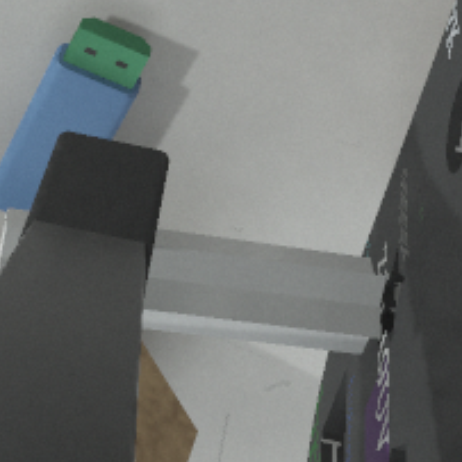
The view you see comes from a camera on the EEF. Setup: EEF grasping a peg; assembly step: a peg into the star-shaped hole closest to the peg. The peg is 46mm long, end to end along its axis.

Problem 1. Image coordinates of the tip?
(370, 305)
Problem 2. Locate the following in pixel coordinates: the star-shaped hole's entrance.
(390, 299)
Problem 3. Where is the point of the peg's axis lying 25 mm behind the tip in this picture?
(172, 280)
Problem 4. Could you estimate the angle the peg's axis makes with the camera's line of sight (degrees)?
71 deg
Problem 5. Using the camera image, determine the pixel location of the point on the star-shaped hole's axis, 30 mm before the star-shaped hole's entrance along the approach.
(153, 248)
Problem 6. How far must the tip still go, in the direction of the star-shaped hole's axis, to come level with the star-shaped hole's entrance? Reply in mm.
2.3 mm
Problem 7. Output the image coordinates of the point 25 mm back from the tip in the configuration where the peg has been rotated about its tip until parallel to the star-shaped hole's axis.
(172, 263)
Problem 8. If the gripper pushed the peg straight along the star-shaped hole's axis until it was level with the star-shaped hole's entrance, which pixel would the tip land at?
(388, 309)
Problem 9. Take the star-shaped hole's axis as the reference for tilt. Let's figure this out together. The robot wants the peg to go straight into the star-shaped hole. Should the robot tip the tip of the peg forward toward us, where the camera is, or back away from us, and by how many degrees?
Forward toward us, 8 degrees.
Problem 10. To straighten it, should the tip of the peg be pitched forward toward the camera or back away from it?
The tip should be pitched forward toward the camera.
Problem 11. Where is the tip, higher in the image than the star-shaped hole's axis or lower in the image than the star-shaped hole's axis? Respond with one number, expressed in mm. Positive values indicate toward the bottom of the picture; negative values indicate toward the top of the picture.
1.2
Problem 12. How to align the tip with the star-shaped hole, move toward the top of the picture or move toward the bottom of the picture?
Up
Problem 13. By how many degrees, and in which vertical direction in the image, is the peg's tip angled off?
4° up
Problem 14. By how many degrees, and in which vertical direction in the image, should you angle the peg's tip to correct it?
4° down
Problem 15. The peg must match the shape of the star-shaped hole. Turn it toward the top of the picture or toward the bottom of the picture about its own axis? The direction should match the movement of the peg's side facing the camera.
Down
